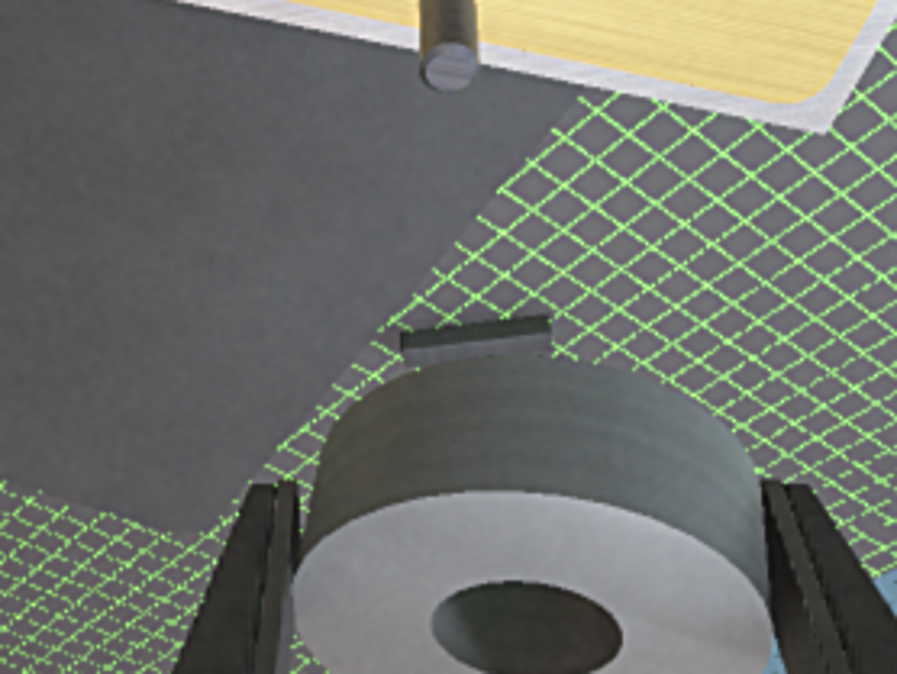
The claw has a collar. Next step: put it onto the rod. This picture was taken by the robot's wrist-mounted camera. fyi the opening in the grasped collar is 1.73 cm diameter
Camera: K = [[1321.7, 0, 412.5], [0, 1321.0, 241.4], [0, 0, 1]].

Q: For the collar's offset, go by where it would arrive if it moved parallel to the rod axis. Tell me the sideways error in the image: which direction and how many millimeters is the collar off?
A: Right, 6.9 mm

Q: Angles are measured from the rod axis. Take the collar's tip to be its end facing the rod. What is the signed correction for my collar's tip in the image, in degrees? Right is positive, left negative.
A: -7°

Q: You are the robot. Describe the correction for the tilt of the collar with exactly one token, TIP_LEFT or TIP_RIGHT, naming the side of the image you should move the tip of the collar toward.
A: TIP_LEFT
